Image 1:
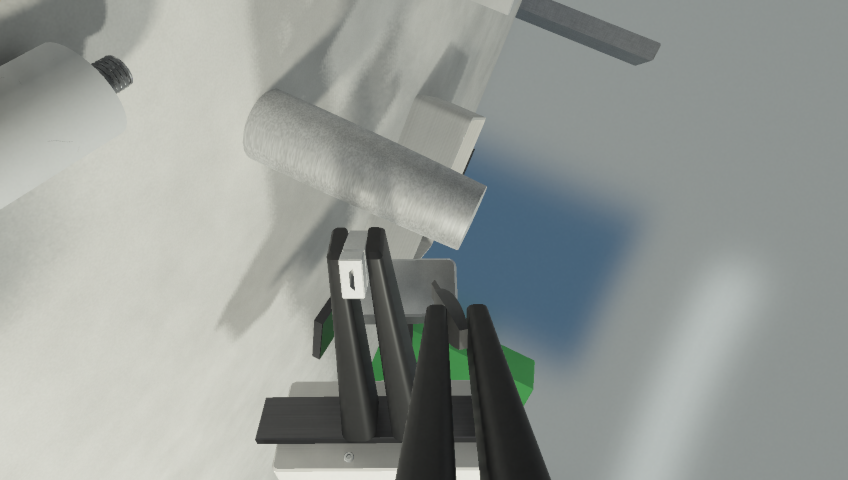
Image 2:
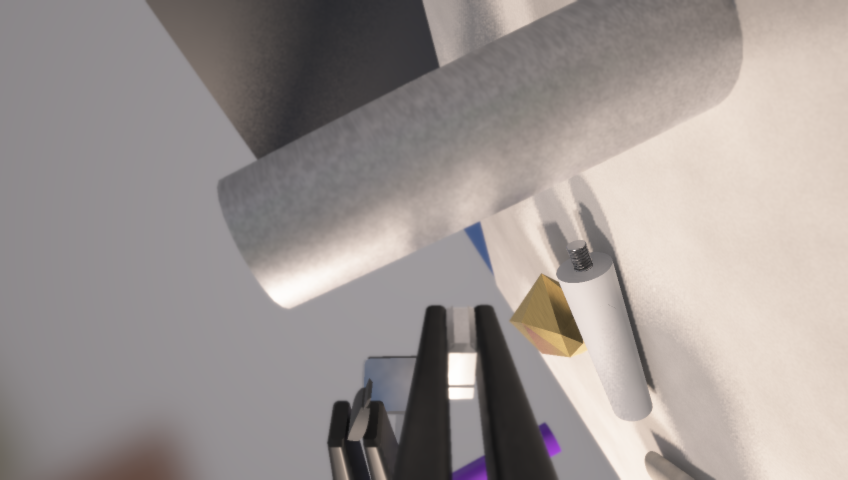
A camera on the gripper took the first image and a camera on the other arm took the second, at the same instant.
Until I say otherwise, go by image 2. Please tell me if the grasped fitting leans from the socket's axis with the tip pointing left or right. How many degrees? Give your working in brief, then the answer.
Tip at (370, 389)
20 mm back along its center line: (356, 422)
If it were straight, that would be at (376, 422)
The difference has a component of 19.8 px left
At about 3.2 px/mm, that's 19.8 / 3.2 = 6.2 mm
Its tail end leans asin(6.2 / 20) = 18° that way, so its tip points right
So: right, 18 degrees
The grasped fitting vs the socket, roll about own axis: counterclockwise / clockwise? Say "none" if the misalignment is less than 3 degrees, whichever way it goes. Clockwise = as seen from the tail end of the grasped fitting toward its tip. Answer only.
none
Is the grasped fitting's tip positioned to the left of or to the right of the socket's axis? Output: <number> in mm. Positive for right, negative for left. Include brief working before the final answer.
Tip at (370, 389), socket at (459, 376)
Gap along the axis ≈ 2.7 mm
Pushed straight in, it lands at (369, 384)
Its miss has a component of 90.2 px left
Scale that way ≈ 3.51 px/mm
Offset = 90.2 / 3.51 = 25.7 mm
So: -25.7
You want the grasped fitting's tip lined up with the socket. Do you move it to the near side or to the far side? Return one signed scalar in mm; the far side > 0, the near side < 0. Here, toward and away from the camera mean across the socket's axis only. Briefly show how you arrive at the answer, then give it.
Tip at (370, 389), socket at (459, 376)
Gap along the axis ≈ 2.7 mm
Pushed straight in, it lands at (369, 384)
Its miss has a component of 0.5 px to the near side
Scale that way ≈ 3.13 px/mm
Offset = 0.5 / 3.13 = 0.2 mm
So: 0.2
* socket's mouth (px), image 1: (351, 279)
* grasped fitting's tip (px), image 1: (432, 290)
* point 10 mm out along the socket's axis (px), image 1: (346, 296)
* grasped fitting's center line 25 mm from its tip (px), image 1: (462, 337)
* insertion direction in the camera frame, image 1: [0.01, -0.42, 0.91]
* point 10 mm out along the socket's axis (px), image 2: (458, 394)
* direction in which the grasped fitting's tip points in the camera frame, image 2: [0.29, -0.71, -0.64]
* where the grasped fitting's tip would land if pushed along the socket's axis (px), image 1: (432, 285)
